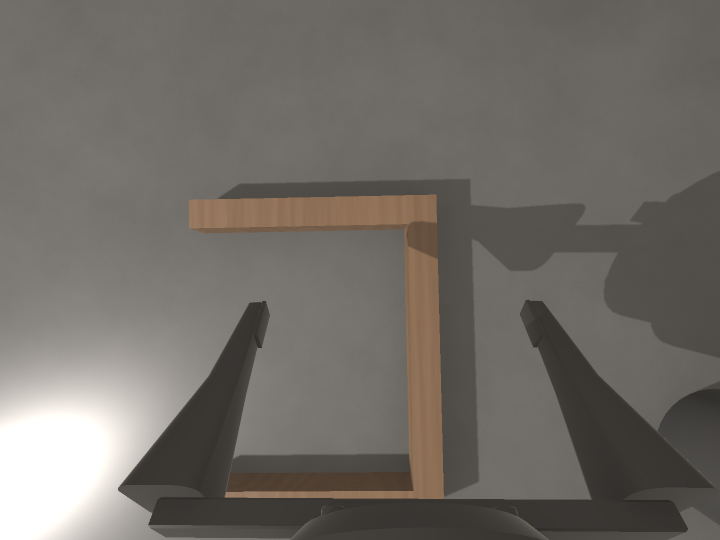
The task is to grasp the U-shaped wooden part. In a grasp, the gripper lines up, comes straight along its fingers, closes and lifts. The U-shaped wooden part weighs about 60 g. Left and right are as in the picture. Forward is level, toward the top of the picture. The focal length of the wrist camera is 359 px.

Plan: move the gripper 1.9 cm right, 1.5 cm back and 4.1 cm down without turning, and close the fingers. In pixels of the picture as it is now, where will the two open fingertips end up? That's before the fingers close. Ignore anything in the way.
[330, 333] and [524, 332]

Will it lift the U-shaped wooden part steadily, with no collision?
No.

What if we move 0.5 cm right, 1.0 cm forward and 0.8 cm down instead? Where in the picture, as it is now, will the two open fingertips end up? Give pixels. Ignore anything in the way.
[285, 280] and [524, 279]

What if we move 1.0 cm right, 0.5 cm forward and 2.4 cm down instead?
[306, 291] and [521, 290]
